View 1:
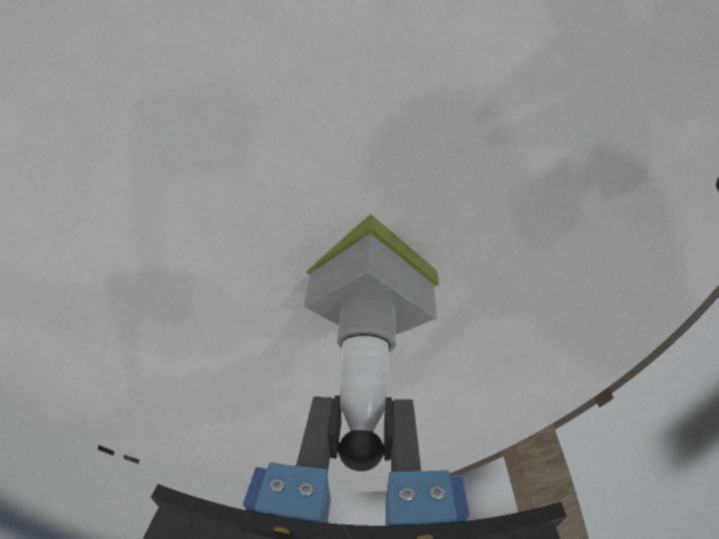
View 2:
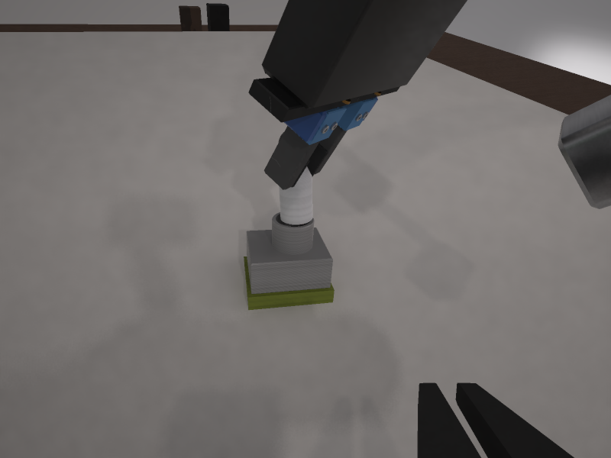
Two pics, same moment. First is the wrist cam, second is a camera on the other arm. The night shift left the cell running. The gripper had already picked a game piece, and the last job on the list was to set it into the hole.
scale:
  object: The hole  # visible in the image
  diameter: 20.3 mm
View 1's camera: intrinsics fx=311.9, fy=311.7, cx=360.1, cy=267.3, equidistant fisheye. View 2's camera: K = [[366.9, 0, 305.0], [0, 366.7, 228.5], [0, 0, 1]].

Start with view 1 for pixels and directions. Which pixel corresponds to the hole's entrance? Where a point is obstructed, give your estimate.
(366, 345)
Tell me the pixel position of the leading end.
(365, 344)
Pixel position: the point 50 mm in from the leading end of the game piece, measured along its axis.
(360, 469)
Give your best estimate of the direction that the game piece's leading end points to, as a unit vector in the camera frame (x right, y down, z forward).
[0.04, -0.81, 0.59]
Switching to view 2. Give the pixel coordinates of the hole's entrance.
(293, 218)
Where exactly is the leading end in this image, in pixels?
(296, 218)
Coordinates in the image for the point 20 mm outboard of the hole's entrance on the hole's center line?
(294, 186)
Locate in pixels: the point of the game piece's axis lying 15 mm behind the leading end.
(295, 193)
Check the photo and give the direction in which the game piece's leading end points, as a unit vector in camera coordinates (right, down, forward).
[0.02, 0.90, 0.43]
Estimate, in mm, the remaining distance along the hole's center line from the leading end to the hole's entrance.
0.8 mm
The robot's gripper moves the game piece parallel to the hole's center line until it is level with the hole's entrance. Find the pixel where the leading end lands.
(296, 219)
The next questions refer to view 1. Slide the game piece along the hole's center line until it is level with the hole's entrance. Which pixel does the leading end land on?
(365, 342)
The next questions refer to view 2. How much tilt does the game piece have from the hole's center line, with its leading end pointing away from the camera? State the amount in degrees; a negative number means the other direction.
-1
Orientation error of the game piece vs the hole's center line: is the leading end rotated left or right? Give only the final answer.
right
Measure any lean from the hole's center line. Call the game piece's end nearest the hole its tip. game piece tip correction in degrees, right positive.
-4
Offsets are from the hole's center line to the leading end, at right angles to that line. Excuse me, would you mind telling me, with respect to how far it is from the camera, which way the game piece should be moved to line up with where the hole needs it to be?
Farther from the camera
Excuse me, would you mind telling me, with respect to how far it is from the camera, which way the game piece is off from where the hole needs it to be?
Too near the camera
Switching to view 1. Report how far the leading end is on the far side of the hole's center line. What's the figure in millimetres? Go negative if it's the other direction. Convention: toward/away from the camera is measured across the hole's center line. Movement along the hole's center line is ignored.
-2.1
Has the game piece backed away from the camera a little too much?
No
